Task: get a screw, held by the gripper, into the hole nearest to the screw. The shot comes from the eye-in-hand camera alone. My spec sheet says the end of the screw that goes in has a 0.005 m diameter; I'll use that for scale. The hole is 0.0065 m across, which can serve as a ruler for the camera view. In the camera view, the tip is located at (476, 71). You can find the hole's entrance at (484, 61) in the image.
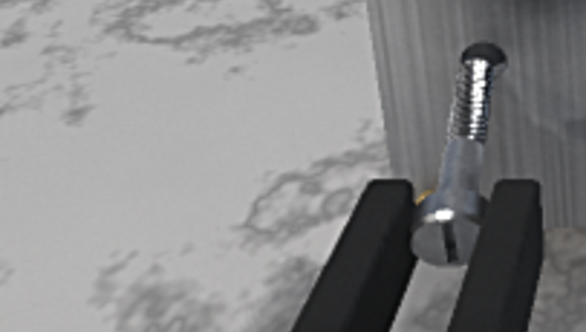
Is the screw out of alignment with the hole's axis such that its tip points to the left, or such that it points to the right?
left

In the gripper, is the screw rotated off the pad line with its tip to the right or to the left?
left

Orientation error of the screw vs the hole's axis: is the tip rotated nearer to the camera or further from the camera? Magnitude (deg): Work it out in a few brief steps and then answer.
If it were straight, the screw would be seen about 39° from end-on
It's seen about 46° from end-on
Its back end leans 46 - 39 = 7° further from the camera, so its tip points nearer to the camera
Answer: nearer, 7°
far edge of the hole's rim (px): (478, 80)
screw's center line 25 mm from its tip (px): (451, 237)
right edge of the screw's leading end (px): (494, 74)
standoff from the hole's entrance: 1.6 mm
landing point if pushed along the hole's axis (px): (478, 64)
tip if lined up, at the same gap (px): (481, 69)
